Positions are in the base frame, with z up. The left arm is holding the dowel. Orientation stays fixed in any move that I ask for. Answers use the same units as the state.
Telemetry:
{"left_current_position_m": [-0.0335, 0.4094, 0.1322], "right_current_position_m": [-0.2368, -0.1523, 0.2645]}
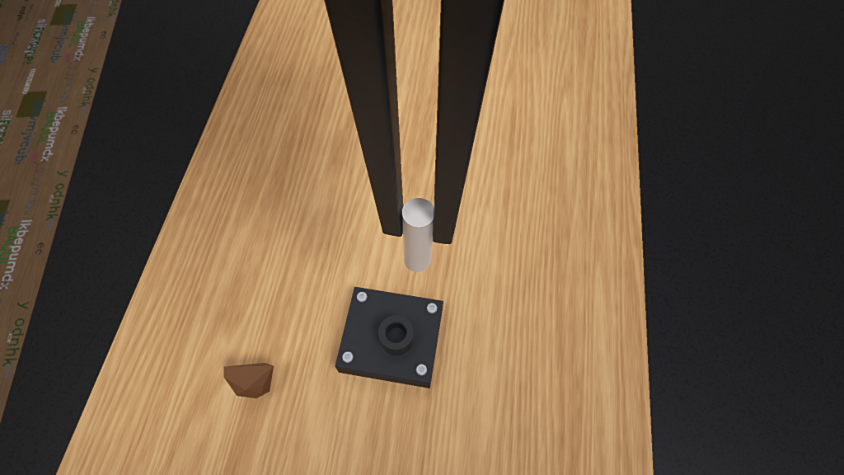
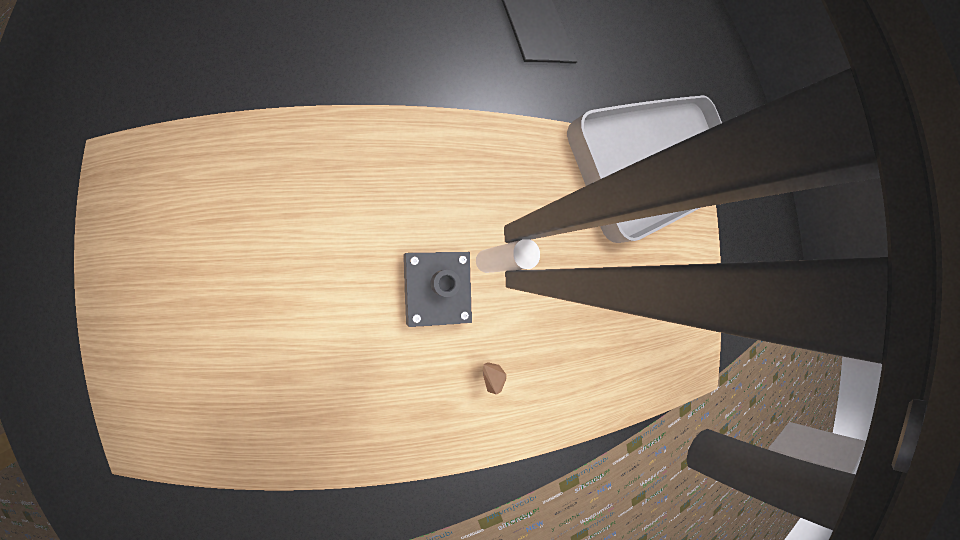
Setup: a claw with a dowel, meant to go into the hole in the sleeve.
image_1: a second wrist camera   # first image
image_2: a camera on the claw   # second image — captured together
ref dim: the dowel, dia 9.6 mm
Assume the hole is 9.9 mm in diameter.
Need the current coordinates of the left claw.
[-0.0335, 0.4094, 0.1322]
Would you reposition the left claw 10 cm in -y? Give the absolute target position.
[-0.0335, 0.3094, 0.1322]
